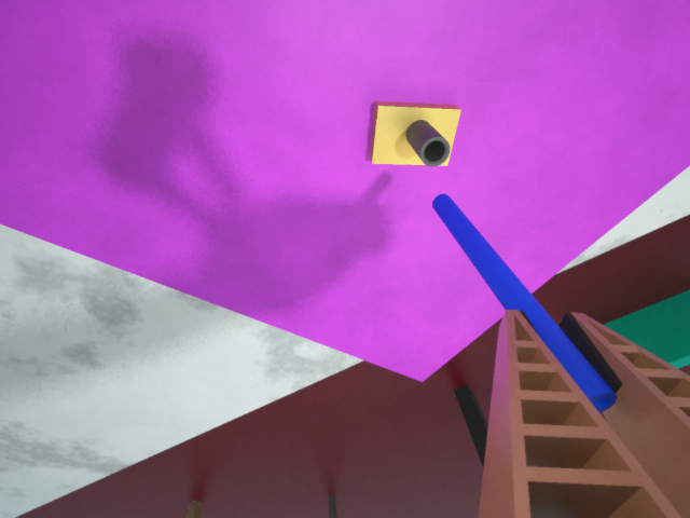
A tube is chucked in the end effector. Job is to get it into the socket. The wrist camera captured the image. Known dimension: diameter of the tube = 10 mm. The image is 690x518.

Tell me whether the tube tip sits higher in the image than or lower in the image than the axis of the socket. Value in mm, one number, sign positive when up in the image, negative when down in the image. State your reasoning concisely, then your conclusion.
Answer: Tip at [441, 202], socket at [435, 152]
Gap along the axis ≈ 27.3 mm
Pushed straight in, it lands at [427, 181]
Its miss has a component of 29.4 px down in the image
Scale that way ≈ 1.7 px/mm
Offset = 29.4 / 1.7 = 17.3 mm
Answer: -17.3
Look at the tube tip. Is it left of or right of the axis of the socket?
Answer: Left
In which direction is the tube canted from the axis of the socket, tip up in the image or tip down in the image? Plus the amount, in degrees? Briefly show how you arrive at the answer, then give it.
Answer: Tip at [441, 202]
50 mm back along its center line: [483, 257]
If it were straight, that would be at [479, 259]
The difference has a component of 1.2 px up in the image
At about 2.07 px/mm, that's 1.2 / 2.07 = 0.6 mm
Its back end leans asin(0.6 / 50) = 1° that way, so its tip points down in the image
Answer: Down, 1°
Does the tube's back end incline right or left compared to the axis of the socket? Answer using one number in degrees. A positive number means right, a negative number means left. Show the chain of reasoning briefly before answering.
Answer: Tip at [441, 202]
50 mm back along its center line: [483, 257]
If it were straight, that would be at [479, 259]
The difference has a component of 3.8 px right
At about 2.38 px/mm, that's 3.8 / 2.38 = 1.6 mm
Its back end leans asin(1.6 / 50) = 2° that way, so its tip points left
Answer: 2
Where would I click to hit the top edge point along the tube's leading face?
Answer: [443, 193]
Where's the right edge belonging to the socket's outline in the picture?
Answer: [445, 151]
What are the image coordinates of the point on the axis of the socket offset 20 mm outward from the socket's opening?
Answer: [446, 165]
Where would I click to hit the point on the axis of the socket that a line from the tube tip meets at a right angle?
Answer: [451, 171]
